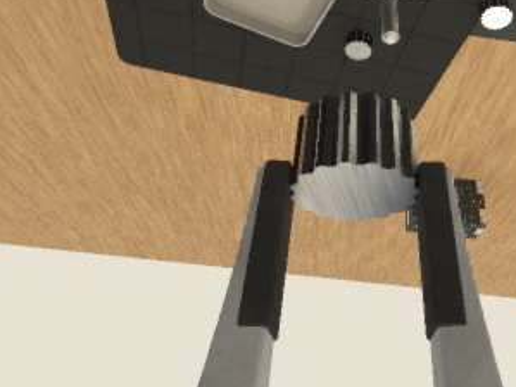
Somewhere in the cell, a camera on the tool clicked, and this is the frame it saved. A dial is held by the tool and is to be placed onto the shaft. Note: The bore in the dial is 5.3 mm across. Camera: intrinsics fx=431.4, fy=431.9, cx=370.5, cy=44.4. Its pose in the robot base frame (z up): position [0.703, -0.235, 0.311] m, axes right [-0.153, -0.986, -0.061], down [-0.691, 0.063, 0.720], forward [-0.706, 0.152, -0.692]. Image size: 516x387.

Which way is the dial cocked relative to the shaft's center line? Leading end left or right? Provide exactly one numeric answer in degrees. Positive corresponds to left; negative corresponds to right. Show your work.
Leading end at (356, 126)
10 mm back along its center line: (355, 164)
If it were straight, that would be at (355, 164)
The difference has a component of 0.0 px right
At about 4.38 px/mm, that's 0.0 / 4.38 = 0.0 mm
Its tail end leans asin(0.0 / 10) = 0° that way
Answer: 0
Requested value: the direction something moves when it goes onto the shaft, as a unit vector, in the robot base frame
[0.00, 0.07, -1.00]
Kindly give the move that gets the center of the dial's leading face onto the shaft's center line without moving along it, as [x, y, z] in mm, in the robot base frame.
[1.0, -9.7, -0.7]
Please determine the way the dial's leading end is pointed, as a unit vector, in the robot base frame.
[0.00, 0.07, -1.00]
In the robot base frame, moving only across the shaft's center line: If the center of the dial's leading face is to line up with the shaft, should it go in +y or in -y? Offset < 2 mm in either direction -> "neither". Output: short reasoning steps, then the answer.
Move right ≈ 9.5 mm, along [-0.14, -0.99, -0.07]
Move away from the camera ≈ -2.3 mm, along [-0.99, 0.14, 0.00]
y: 9.5 × -0.99 + -2.3 × 0.14 = -9.7 mm
Answer: -y
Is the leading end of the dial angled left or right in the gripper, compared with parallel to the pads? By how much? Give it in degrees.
0 degrees
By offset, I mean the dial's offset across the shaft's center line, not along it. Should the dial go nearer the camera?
Yes
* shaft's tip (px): (390, 40)
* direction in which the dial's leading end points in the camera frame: [-0.01, -0.72, 0.70]
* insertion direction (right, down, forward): [-0.01, -0.72, 0.70]
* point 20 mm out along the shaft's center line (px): (393, 96)
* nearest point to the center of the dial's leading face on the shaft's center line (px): (395, 120)
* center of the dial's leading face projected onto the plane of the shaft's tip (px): (357, 46)
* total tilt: 0 degrees
